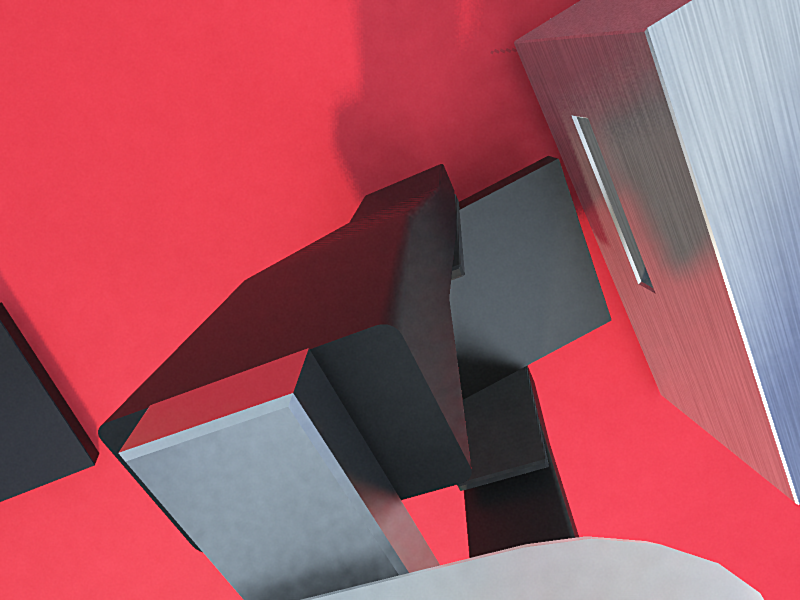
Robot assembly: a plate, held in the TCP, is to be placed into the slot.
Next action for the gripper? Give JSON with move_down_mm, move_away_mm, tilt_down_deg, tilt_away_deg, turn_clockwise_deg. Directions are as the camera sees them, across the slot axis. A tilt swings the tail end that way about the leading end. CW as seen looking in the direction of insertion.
{"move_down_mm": -2.4, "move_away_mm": -6.7, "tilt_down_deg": 4, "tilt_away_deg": 2, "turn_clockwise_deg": 0}
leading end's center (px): (582, 241)
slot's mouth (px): (615, 208)
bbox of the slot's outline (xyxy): [573, 118, 653, 290]
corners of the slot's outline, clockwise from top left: (573, 118), (587, 120), (653, 290), (639, 282)
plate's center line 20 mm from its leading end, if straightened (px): (512, 285)
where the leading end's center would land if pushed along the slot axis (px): (612, 223)
